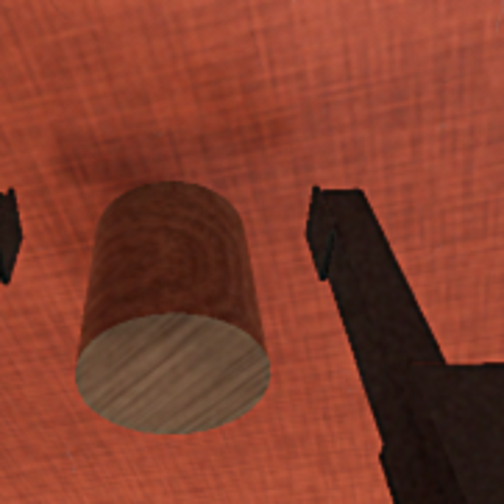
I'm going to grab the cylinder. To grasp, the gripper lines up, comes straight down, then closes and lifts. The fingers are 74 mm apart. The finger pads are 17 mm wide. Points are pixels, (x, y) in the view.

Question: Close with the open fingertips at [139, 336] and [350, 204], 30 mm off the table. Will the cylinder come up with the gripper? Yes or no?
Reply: No
